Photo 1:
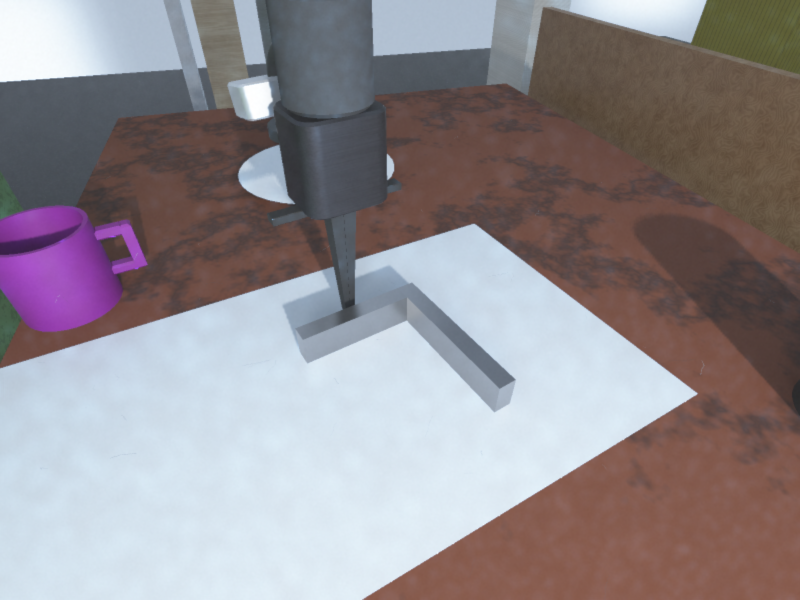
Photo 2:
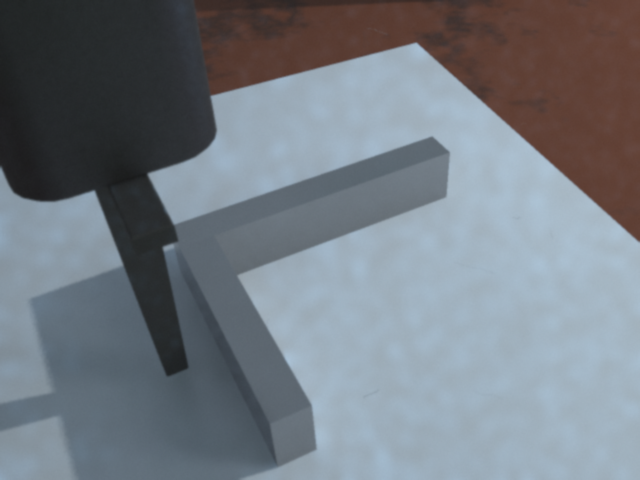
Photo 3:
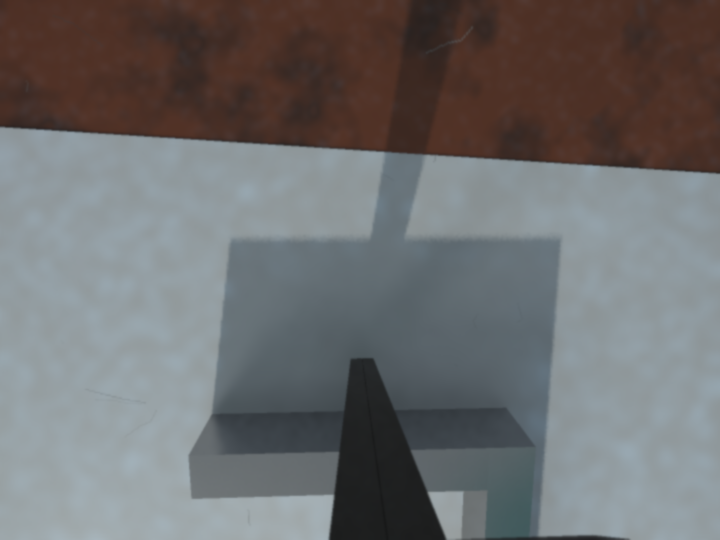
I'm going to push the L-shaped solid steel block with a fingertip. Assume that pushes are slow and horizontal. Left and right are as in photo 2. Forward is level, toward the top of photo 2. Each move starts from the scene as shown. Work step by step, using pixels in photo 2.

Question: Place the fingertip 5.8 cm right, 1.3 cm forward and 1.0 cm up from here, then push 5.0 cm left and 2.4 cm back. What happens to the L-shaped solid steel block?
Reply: Center of mass: (289, 260)
Path: (328, 318) to (188, 375)
Looking along the push, its line passes 3.8 cm left of the center of mass.
Pushing on the left turns it clockwise.
Answer: It slides, and turns clockwise by about 15° (seen from above).

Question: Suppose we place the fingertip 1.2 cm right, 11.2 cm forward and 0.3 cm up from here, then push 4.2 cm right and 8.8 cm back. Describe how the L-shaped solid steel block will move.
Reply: Center of mass: (289, 260)
Path: (231, 175) to (315, 308)
The line of the push goes through the center of mass.
That leaves almost no lever to turn it.
Answer: It slides along with almost no turn.
